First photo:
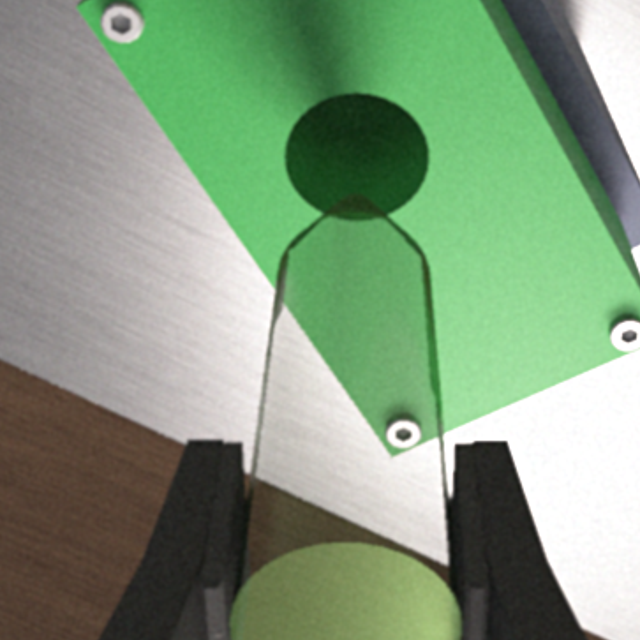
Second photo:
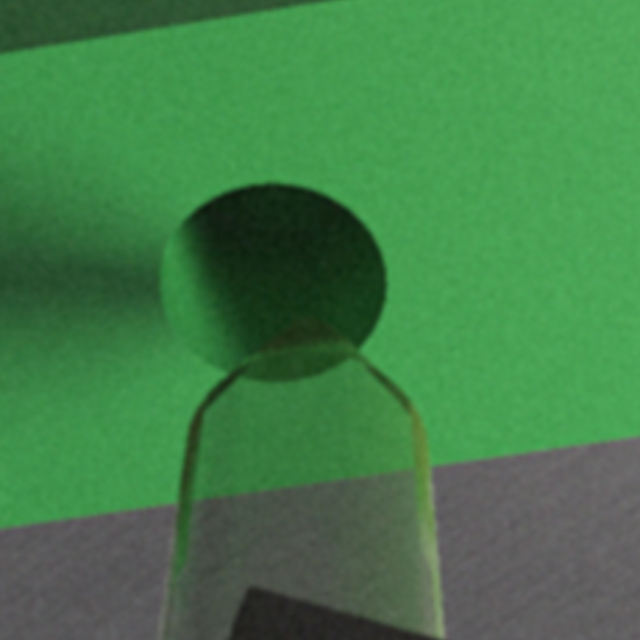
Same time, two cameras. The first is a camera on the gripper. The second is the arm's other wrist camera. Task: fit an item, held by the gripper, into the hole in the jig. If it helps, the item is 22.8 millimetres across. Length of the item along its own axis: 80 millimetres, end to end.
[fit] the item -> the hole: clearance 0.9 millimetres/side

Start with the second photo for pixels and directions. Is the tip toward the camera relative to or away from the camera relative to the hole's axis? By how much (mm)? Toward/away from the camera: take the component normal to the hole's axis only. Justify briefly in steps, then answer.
The second photo: tip at (310, 341), hole at (273, 285)
The first photo: tip at (355, 208), hole at (356, 158)
Let g be the gap along the axis, d the offset away from the second photo's camera, and s the offset to the right in the second photo
s ≈ 4.1 mm
In the second photo it looks 5.5 mm out along the axis: 0.49 g + 0.87 d - 0.02 s = 5.5
In the first photo it looks 0.0 mm across the axis (right is positive): -0.95 d + 0.3 s = 0.0
Solving: g = 9.1 mm, d = 1.3 mm
Answer: away, 1.3 mm
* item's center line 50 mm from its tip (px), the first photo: (350, 421)
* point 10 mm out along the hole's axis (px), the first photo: (356, 188)
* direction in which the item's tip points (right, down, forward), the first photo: [0.00, -0.38, 0.92]
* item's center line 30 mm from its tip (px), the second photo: (304, 519)
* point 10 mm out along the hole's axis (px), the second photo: (270, 333)
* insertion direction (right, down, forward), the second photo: [0.00, -0.38, 0.92]
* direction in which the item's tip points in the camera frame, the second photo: [0.00, -0.38, 0.92]
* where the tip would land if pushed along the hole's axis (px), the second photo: (311, 297)
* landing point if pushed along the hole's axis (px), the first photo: (356, 181)

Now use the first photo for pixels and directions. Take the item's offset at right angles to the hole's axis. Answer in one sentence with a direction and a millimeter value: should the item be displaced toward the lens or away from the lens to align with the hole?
It should be displaced 4.3 mm toward the lens.

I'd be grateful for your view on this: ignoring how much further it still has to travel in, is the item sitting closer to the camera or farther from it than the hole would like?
farther
